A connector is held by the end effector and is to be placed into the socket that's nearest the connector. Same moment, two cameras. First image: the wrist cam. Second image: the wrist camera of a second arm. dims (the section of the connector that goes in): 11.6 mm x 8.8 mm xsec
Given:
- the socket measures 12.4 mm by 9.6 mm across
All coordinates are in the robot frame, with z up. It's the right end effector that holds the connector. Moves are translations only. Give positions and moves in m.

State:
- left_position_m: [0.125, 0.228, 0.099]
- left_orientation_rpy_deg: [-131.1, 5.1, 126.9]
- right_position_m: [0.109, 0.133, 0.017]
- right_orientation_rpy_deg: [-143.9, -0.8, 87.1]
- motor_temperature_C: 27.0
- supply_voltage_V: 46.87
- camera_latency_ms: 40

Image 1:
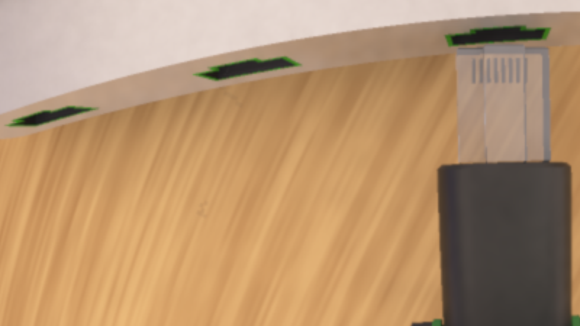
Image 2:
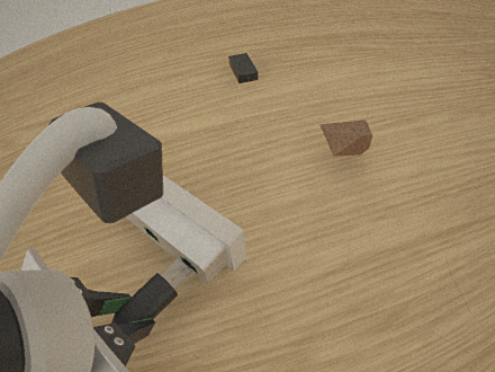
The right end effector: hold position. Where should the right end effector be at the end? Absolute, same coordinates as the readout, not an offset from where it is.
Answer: [0.109, 0.133, 0.017]
